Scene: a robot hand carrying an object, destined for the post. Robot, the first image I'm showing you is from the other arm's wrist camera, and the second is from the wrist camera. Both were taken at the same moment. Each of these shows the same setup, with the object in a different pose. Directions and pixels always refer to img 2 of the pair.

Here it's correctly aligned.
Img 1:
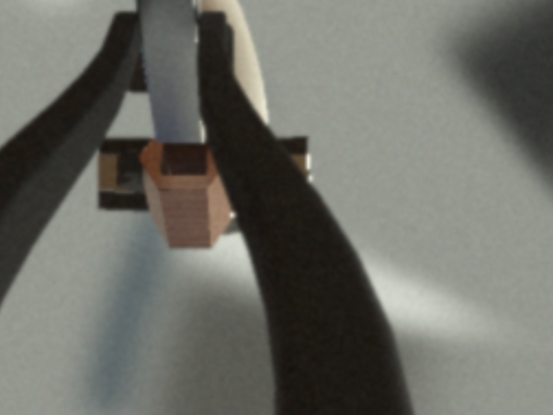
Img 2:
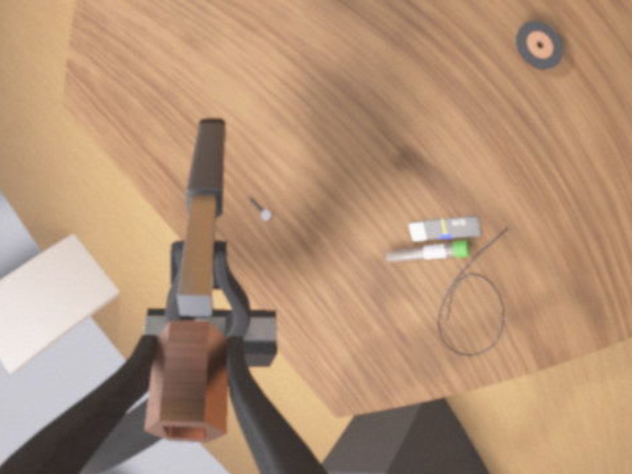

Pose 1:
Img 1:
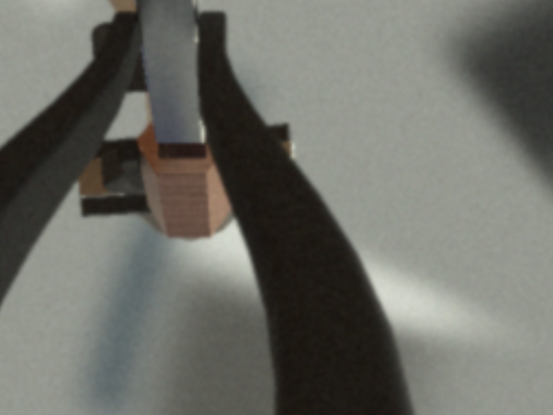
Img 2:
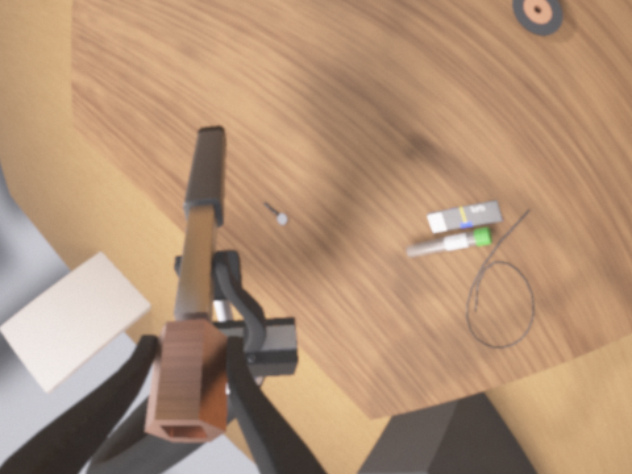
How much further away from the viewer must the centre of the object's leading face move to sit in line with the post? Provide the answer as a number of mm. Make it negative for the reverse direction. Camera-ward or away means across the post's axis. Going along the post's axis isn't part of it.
-0.1
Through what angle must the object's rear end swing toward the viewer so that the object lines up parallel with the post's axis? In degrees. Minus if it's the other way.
0
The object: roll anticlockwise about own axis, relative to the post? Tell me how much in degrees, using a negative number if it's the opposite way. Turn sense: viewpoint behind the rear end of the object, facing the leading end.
0
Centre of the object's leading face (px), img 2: (191, 338)
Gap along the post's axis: 6.7 mm

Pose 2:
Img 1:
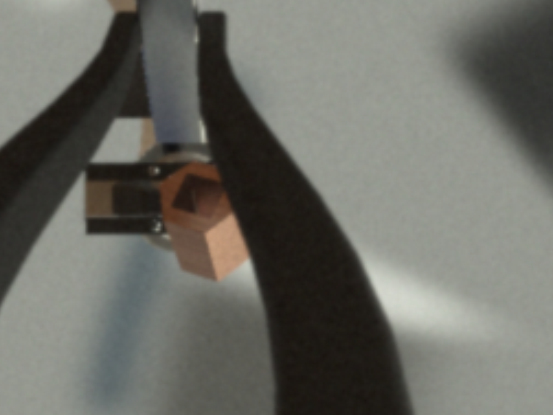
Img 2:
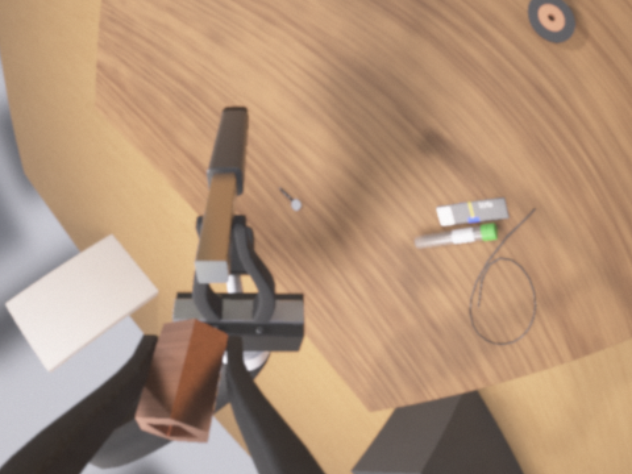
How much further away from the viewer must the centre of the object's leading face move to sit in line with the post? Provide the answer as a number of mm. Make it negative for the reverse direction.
-4.7
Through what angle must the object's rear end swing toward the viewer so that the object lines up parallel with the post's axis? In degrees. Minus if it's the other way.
1
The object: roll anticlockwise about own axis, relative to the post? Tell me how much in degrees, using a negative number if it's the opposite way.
21
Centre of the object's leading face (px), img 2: (195, 338)
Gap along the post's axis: 28.5 mm
